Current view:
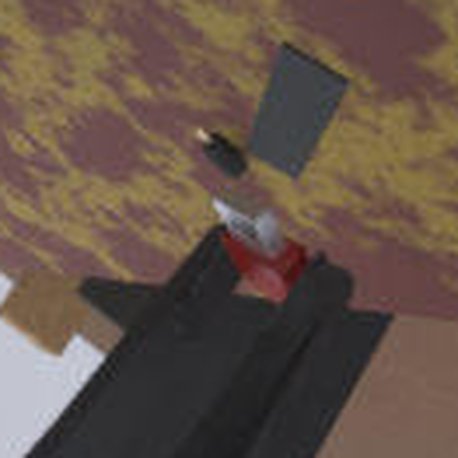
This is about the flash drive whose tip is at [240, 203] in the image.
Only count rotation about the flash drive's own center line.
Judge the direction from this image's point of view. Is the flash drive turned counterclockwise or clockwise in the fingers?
Clockwise

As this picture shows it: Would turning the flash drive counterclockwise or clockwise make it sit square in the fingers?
Counterclockwise

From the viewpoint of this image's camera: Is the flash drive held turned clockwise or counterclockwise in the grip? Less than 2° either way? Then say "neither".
Clockwise

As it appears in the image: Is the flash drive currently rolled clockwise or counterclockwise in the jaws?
Clockwise
